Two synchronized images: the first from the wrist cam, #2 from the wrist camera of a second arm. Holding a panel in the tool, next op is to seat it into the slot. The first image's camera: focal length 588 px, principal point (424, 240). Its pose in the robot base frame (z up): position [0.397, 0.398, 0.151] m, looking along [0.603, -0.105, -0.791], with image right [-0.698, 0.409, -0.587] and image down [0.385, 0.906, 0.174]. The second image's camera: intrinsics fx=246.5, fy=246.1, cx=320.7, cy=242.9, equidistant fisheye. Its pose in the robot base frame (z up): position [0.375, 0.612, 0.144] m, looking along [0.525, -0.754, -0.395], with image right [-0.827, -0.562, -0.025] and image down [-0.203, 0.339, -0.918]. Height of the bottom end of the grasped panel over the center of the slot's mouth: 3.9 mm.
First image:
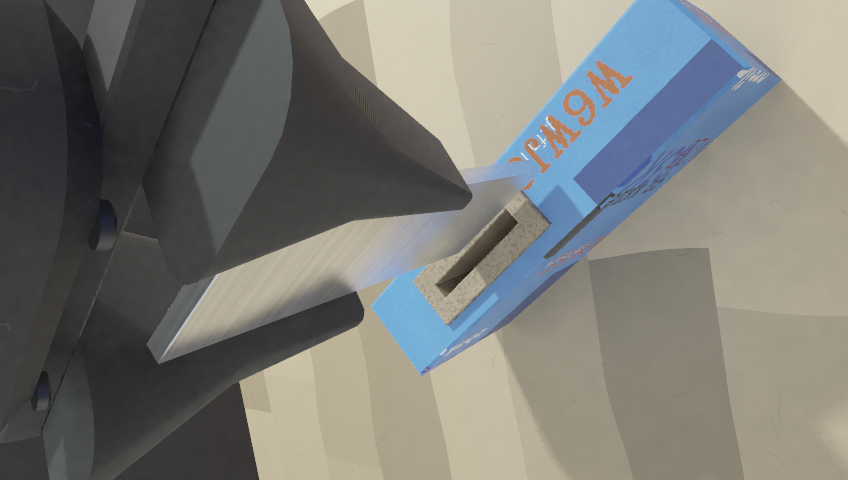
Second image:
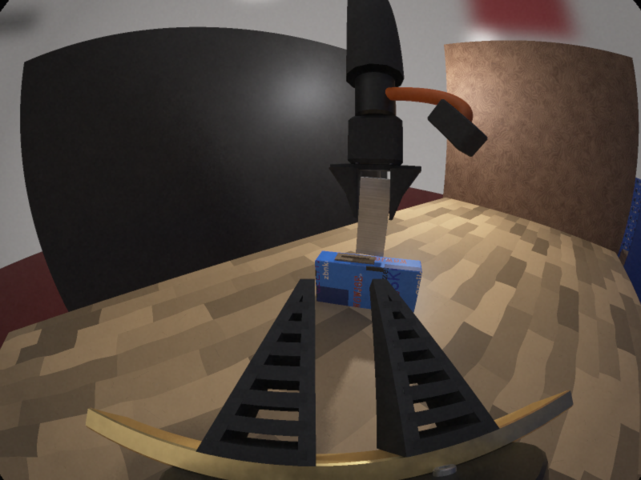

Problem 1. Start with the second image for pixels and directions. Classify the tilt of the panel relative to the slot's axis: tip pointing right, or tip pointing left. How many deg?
left, 2°
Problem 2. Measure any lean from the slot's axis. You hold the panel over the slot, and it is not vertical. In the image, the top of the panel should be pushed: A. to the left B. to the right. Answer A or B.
A
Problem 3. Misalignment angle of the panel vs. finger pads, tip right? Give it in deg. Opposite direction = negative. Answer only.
-4
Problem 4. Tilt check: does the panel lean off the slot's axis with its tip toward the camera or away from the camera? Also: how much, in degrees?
away, 2°
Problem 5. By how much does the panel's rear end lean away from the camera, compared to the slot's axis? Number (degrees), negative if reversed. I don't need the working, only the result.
-2
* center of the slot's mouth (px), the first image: (474, 256)
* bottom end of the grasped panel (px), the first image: (492, 208)
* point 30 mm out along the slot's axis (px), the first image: (404, 282)
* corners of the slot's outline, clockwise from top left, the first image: (506, 209), (517, 223), (445, 297), (435, 285)
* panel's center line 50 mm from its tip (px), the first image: (364, 243)
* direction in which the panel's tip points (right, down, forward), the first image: [0.55, -0.17, 0.82]
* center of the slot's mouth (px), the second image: (355, 257)
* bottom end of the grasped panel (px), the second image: (369, 254)
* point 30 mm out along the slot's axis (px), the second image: (356, 232)
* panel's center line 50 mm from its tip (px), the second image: (373, 211)
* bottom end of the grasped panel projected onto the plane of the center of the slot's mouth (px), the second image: (369, 257)
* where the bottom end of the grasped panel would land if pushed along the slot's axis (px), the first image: (500, 206)
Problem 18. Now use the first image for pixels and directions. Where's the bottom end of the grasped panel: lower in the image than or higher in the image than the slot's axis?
higher
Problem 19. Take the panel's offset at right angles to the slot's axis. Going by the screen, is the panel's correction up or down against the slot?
The correction is down on the screen.
